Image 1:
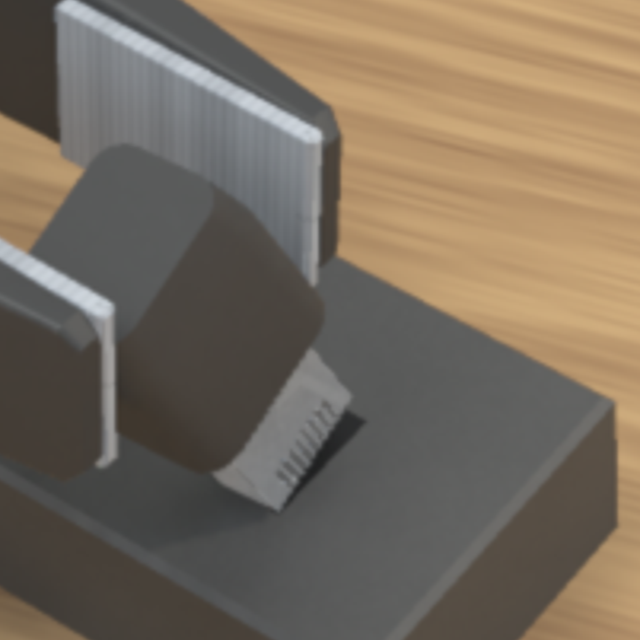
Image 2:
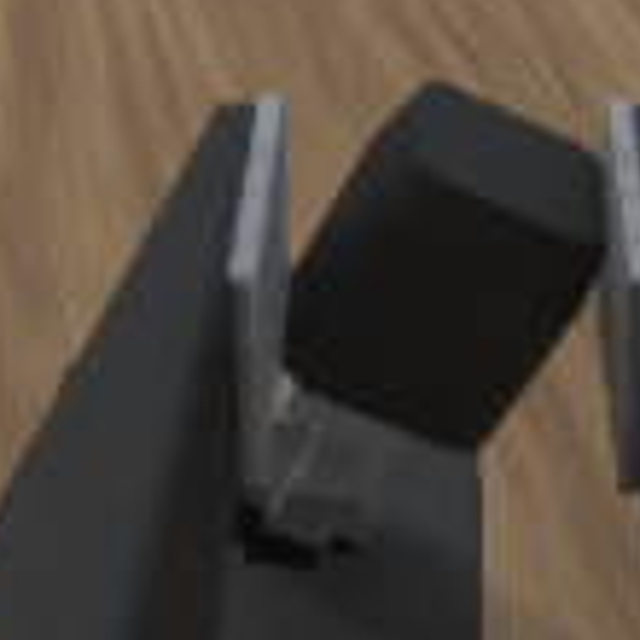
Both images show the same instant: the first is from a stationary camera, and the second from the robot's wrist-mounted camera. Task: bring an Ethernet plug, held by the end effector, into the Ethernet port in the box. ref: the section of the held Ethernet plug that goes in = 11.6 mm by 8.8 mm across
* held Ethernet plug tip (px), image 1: (286, 440)
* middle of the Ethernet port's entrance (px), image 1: (289, 448)
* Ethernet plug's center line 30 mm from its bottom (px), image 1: (144, 281)
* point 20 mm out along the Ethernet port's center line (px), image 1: (271, 291)
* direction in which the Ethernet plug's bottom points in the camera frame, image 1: [0.31, 0.49, 0.81]
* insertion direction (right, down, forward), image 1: [0.02, 0.71, 0.70]
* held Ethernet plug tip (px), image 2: (298, 492)
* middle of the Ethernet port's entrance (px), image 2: (284, 519)
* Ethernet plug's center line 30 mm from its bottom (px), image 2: (474, 225)
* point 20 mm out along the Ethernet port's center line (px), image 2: (305, 311)
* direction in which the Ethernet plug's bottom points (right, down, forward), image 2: [-0.47, 0.69, 0.55]
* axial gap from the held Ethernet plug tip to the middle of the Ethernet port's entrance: 2 mm
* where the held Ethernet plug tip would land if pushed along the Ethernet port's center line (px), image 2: (296, 516)
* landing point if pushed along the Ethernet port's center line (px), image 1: (288, 458)
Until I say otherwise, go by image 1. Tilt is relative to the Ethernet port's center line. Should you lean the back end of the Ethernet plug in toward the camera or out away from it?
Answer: away
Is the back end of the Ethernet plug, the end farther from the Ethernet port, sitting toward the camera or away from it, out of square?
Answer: Toward the camera
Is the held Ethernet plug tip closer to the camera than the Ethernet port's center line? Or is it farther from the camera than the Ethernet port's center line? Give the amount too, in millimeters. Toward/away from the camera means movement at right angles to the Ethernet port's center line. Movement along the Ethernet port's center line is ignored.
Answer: closer, 1 mm
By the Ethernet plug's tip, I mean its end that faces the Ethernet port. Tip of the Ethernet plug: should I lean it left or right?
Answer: Left.
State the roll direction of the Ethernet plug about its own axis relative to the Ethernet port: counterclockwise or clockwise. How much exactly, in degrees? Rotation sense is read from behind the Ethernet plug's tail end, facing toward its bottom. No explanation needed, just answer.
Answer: 0.0 deg
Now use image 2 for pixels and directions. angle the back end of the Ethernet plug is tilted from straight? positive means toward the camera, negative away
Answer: +6.1°
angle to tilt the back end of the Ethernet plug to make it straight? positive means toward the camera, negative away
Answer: -6.1°
